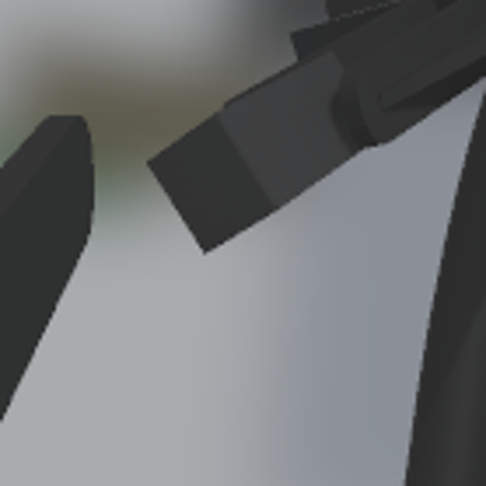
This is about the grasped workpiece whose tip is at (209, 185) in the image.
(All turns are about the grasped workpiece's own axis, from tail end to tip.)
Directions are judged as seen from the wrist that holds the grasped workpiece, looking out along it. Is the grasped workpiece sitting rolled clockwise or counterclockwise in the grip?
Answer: Clockwise
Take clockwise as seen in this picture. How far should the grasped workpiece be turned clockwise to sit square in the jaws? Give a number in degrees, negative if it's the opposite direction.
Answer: 17.5
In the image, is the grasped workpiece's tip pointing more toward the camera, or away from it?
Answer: Toward
